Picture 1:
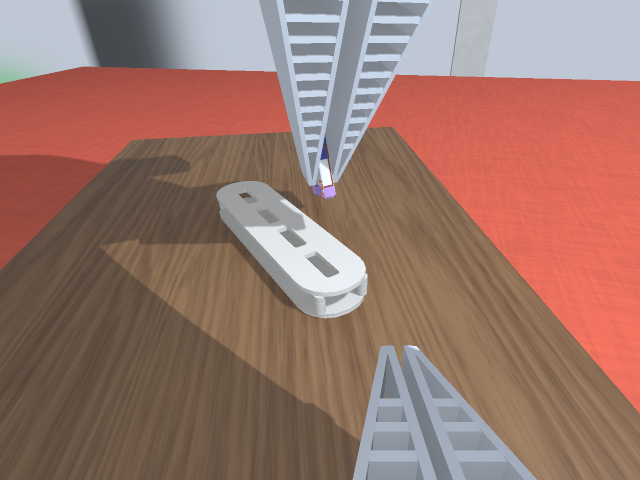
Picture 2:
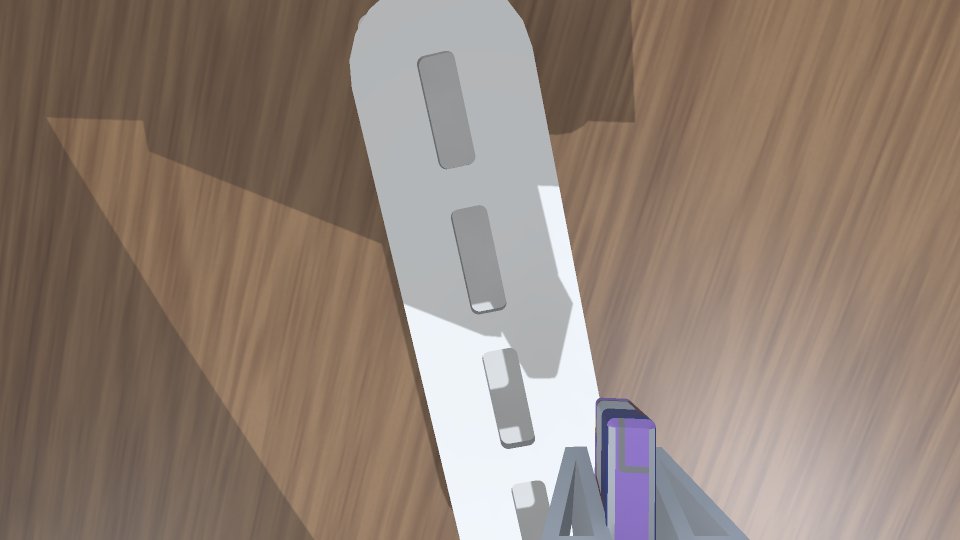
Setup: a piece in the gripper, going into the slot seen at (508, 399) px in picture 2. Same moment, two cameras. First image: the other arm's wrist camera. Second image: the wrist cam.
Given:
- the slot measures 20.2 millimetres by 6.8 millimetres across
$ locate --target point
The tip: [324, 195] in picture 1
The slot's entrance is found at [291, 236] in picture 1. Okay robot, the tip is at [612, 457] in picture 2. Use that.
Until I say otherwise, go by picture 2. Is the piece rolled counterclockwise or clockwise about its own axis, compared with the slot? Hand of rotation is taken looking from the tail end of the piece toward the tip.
Clockwise

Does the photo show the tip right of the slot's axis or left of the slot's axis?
Right

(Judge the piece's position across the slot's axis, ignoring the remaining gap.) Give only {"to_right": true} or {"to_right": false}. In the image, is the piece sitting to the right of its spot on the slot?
{"to_right": true}

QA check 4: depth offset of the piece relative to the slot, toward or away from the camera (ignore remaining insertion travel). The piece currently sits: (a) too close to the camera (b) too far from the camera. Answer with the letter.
b

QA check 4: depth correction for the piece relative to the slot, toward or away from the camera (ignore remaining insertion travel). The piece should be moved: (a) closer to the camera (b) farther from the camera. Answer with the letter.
a

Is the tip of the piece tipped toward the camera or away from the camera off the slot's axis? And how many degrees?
17° away

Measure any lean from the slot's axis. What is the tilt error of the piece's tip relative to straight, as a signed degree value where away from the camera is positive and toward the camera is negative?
+17°
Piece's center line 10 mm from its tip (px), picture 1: [320, 175]
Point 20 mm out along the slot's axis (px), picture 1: [288, 200]
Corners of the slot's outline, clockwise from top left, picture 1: [276, 229], [288, 226], [307, 243], [295, 248]
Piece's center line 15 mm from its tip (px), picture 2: [620, 476]
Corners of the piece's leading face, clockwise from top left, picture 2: [601, 403], [625, 404], [624, 513], [599, 511]
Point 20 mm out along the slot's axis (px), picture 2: [506, 446]
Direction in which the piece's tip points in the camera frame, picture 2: [0.11, 0.11, 0.99]
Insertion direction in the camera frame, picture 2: [0.05, -0.18, 0.98]
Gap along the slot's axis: 19.9 mm
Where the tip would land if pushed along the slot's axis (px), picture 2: [598, 408]
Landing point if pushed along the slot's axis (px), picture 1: [325, 231]

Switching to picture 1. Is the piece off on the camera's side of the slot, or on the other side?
the other side

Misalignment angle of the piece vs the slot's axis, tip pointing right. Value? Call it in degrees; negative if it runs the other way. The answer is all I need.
+9

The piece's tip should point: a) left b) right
a
